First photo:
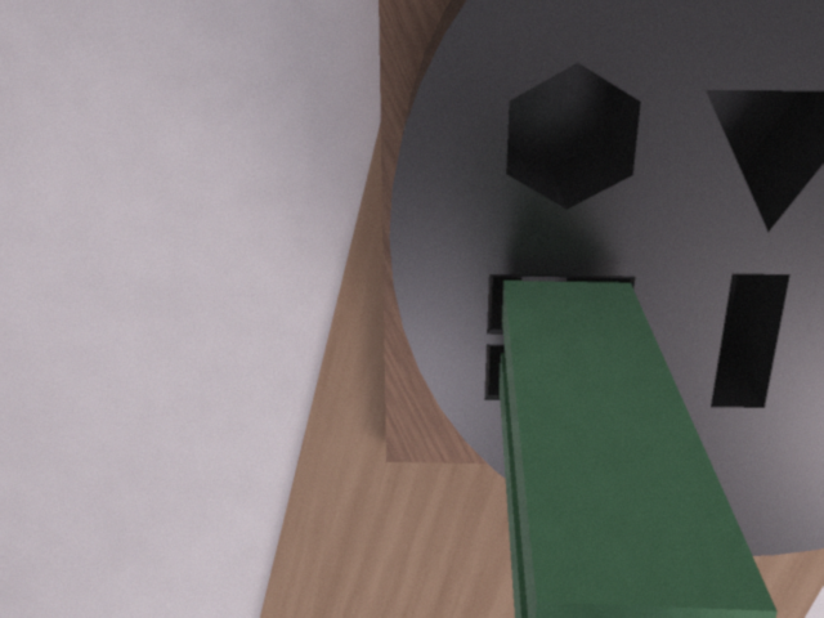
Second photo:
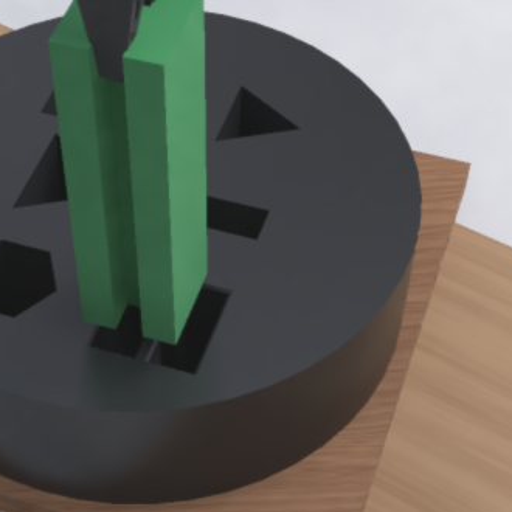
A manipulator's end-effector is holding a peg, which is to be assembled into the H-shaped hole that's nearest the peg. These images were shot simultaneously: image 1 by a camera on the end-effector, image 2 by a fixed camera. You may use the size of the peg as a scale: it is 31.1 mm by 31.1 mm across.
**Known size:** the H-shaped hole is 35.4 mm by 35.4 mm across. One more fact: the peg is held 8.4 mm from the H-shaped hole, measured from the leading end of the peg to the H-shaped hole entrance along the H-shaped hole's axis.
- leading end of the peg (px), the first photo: [562, 338]
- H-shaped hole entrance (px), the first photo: [557, 340]
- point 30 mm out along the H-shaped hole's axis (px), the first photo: [571, 397]
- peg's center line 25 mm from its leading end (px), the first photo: [573, 386]
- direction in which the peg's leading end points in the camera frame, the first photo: [0.06, -0.40, 0.91]
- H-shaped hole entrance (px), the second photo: [160, 317]
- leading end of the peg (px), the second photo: [145, 296]
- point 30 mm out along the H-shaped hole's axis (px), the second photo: [158, 255]
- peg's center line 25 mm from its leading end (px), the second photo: [142, 244]
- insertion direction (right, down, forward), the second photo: [0.04, 0.61, 0.79]
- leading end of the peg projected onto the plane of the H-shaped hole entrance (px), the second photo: [146, 313]
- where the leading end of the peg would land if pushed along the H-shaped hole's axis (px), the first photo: [559, 324]
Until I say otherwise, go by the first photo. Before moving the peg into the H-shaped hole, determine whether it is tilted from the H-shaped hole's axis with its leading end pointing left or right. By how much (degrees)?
0.9° right
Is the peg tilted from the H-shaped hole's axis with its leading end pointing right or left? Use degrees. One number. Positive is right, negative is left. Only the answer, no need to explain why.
0.9
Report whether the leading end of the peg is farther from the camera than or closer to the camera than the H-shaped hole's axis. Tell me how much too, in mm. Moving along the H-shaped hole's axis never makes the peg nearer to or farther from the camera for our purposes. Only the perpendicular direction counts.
4 mm closer
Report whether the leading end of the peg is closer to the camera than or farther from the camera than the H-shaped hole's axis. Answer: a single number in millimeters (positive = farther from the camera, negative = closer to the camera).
-4
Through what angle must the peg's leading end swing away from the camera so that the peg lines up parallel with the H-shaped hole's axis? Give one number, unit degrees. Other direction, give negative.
-1.0
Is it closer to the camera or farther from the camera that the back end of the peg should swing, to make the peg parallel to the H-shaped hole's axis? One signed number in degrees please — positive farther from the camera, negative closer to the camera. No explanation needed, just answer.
1.0
